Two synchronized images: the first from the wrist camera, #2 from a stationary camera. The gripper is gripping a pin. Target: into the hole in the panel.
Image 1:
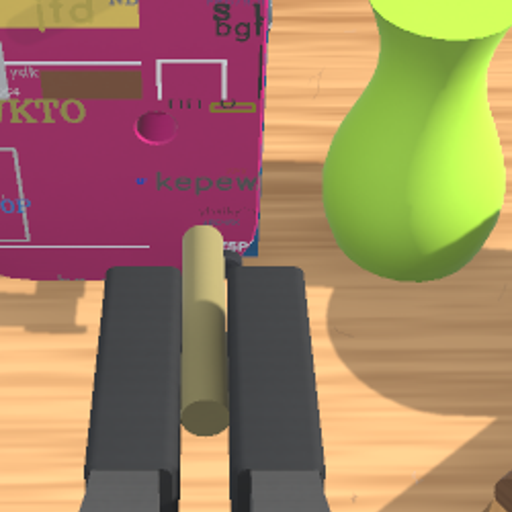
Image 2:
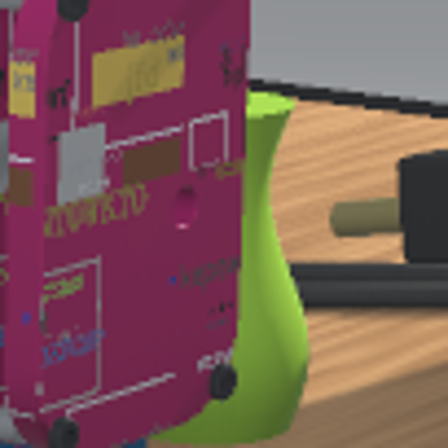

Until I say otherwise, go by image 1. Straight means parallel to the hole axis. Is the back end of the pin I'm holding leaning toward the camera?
Yes.

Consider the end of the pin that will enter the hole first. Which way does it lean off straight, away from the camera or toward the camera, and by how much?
Away from the camera, 12°

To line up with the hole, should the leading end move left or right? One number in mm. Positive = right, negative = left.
-7

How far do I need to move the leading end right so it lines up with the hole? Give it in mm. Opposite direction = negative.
-7

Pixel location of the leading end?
x=202, y=241

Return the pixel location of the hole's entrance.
x=156, y=128

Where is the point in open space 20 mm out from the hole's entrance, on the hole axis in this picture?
x=152, y=220

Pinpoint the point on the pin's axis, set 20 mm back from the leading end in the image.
x=204, y=333

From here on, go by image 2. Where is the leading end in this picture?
x=340, y=219

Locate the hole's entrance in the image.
x=185, y=206

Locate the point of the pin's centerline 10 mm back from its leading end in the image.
x=395, y=215

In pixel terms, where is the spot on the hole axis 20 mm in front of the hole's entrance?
x=291, y=223

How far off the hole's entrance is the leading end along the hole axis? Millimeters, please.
24 mm

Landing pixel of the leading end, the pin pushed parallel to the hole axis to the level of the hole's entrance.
x=212, y=199

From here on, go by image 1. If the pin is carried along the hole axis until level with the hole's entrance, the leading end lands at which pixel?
x=202, y=128

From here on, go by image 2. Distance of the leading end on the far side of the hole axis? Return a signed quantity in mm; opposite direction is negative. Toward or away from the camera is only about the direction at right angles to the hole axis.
7
